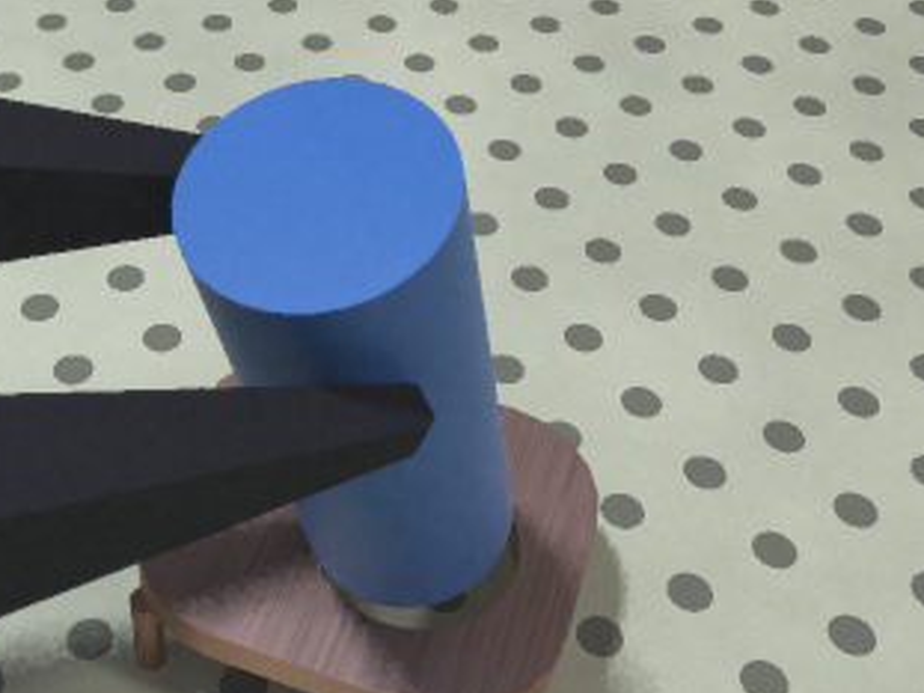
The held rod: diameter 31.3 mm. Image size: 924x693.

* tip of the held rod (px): (408, 508)
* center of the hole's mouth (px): (416, 538)
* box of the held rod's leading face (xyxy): [306, 418, 511, 607]
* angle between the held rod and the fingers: 62°
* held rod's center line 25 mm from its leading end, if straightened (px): (421, 401)
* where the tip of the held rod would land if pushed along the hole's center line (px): (403, 541)
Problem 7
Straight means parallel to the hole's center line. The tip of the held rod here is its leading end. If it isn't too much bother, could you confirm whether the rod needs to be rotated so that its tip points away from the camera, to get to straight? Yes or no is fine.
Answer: No
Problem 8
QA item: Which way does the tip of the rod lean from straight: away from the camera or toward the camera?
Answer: The tip leans 12° away from the camera.
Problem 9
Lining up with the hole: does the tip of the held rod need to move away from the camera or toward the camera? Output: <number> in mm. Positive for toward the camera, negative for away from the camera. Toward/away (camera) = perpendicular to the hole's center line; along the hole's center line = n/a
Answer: -1
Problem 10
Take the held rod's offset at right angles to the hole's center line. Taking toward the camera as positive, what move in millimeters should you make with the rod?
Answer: -1 mm
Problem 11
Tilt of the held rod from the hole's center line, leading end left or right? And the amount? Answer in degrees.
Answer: 10° right
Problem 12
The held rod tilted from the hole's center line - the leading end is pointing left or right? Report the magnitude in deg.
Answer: 10° right
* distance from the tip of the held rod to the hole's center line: 2 mm
